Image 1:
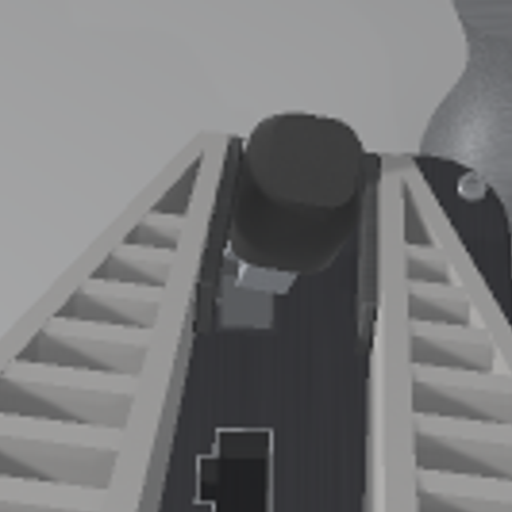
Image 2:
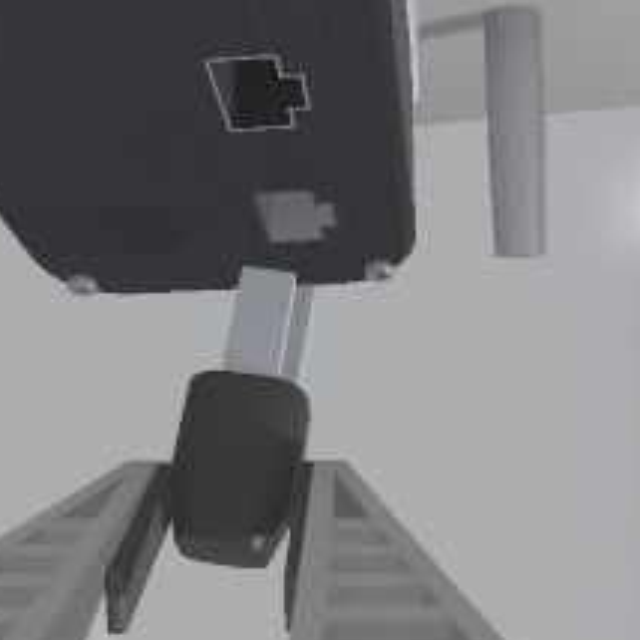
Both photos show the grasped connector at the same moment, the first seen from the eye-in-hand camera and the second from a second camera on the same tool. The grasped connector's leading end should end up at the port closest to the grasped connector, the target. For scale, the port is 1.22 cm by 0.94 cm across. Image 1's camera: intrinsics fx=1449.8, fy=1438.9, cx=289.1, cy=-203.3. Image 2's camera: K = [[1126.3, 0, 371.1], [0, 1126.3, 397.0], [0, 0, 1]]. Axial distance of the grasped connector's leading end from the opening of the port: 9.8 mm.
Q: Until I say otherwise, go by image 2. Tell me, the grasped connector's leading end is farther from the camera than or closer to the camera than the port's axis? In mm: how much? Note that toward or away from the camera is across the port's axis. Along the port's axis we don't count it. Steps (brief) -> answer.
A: Image 2: leading end at [272, 290], port at [289, 217]
Image 1: leading end at [266, 248], port at [247, 283]
Let g be the gap along the axis, d the offset away from image 2's camera, and s the offset to the right in image 2
s ≈ -2.0 mm
In image 2 it looks 9.4 mm out along the axis: 0.86 g + 0.51 d = 9.4
In image 1 it looks 4.7 mm out along the axis: 0.31 g + 0.94 d + 0.15 s = 4.7
Solving: g = 9.7 mm, d = 2.1 mm
Answer: 2.1 mm farther
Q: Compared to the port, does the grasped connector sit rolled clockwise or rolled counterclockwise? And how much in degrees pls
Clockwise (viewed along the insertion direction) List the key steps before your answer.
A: Across its leading end, its midline runs from [238, 286] to [306, 295]
Matched to the port, that would run from [239, 288] to [305, 293]
So it's rolled about 6° clockwise
Answer: 6° clockwise
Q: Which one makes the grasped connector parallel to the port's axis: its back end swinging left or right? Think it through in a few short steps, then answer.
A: Leading end at [272, 290]
30 mm back along its center line: [229, 512]
If it were straight, that would be at [265, 517]
The difference has a component of 35.9 px left
At about 8.52 px/mm, that's 35.9 / 8.52 = 4.2 mm
Its back end leans asin(4.2 / 30) = 8° that way, so its leading end points right
Answer: Right
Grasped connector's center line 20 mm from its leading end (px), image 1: [291, 201]
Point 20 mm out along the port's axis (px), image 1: [250, 233]
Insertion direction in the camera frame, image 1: [-0.04, 0.60, 0.80]
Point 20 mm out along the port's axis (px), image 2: [286, 358]
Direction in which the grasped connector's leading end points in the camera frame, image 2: [0.13, -0.91, 0.40]
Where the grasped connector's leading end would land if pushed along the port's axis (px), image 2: [274, 224]
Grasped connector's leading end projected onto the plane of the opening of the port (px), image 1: [264, 272]
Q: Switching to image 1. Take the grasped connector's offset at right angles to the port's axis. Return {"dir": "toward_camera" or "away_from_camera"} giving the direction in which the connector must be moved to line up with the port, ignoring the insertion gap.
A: {"dir": "toward_camera"}
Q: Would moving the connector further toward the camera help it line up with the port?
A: Yes
